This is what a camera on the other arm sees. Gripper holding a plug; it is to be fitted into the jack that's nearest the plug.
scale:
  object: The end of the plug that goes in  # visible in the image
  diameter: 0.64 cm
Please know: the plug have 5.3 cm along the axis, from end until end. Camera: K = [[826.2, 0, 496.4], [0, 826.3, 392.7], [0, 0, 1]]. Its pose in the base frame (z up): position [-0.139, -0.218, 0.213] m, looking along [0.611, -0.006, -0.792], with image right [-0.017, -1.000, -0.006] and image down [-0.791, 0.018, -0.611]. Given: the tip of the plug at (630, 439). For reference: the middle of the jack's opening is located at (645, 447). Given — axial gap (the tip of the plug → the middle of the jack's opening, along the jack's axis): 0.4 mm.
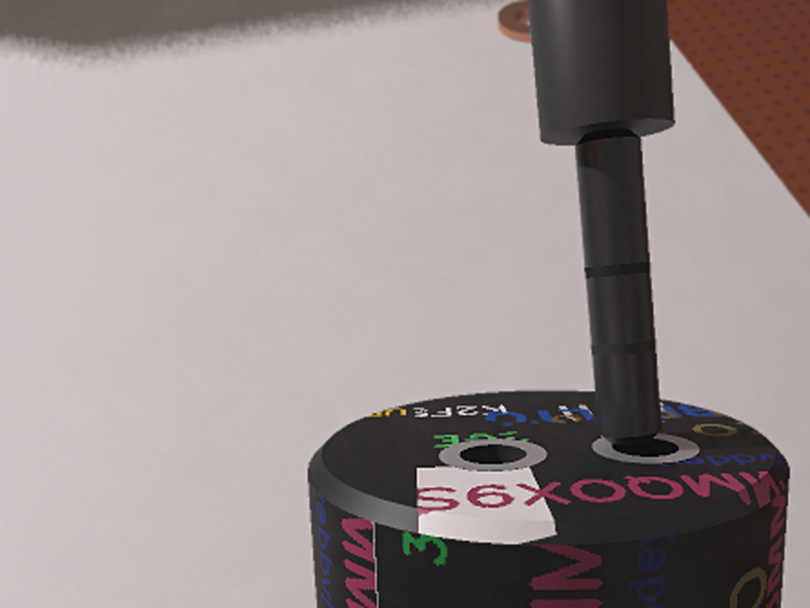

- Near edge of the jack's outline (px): (645, 457)
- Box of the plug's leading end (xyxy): [608, 435, 652, 444]
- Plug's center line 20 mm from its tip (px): (615, 238)
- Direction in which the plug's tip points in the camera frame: [0.10, 0.99, 0.14]
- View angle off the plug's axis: 78 deg
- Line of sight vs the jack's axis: 73 deg
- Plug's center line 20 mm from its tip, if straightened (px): (635, 237)
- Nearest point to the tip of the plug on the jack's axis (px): (645, 443)
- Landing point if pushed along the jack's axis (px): (630, 443)
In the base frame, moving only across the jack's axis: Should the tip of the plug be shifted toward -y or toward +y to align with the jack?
-y
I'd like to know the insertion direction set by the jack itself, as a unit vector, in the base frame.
[-0.63, 0.00, -0.77]
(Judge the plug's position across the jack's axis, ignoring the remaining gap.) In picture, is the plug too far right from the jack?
No
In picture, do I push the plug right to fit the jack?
Yes
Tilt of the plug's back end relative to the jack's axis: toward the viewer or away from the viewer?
Away
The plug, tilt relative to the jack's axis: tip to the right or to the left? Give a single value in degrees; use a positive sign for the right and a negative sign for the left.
6
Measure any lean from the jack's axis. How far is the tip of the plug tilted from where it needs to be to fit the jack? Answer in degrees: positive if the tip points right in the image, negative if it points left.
+6°
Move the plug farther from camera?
No
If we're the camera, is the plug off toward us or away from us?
away from us
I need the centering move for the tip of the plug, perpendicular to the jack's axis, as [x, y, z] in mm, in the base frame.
[-1.0, -1.2, 0.8]
